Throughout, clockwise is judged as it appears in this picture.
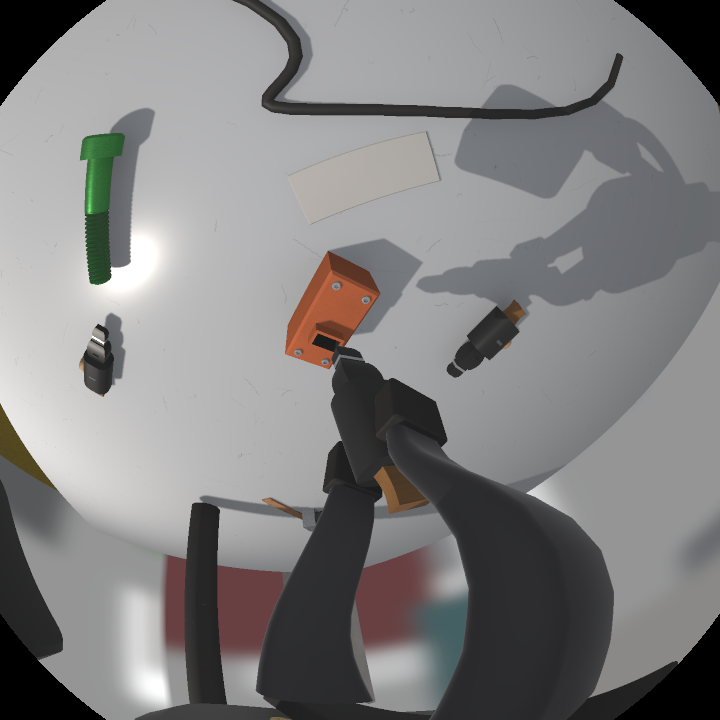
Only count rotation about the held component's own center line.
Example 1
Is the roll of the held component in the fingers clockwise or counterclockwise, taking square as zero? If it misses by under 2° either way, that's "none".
counterclockwise
